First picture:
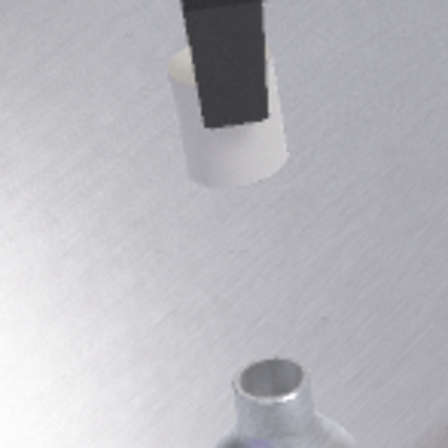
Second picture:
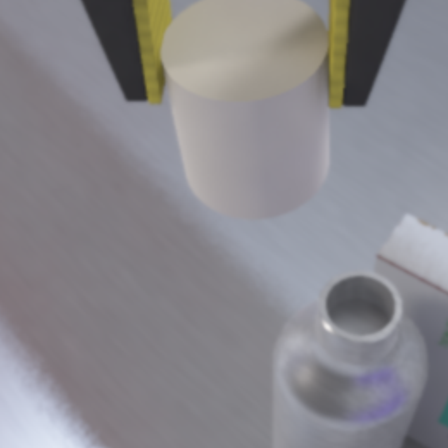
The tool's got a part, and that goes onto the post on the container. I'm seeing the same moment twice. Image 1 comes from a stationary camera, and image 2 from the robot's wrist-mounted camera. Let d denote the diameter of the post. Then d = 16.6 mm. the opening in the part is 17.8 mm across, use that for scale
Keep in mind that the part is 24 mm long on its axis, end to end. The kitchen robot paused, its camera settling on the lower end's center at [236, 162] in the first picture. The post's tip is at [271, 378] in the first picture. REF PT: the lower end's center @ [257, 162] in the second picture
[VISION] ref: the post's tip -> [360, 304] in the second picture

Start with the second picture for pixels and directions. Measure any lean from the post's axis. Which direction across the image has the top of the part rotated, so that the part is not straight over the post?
Left

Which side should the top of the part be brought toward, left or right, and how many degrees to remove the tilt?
Right, 2.6°

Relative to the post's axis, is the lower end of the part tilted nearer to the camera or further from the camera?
Further

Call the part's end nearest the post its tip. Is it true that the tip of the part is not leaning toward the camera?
Yes

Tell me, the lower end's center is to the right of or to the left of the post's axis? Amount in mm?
19.0 mm left

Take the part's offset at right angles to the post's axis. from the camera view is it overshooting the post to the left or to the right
to the left

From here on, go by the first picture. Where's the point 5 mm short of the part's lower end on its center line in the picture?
[233, 142]

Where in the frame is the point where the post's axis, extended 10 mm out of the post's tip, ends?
[266, 339]

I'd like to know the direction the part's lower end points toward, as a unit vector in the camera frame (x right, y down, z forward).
[0.11, 0.90, 0.42]

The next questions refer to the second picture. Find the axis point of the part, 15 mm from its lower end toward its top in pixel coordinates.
[249, 91]

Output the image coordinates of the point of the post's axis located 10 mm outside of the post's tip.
[365, 277]

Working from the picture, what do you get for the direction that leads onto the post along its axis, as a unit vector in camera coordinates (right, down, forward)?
[0.01, 0.73, 0.68]

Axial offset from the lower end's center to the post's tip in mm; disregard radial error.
42.0 mm

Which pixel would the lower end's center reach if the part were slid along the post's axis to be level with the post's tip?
[261, 306]

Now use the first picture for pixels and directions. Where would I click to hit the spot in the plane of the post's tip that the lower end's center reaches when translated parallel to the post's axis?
[257, 327]

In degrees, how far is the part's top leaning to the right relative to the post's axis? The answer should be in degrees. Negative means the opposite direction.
-2.1
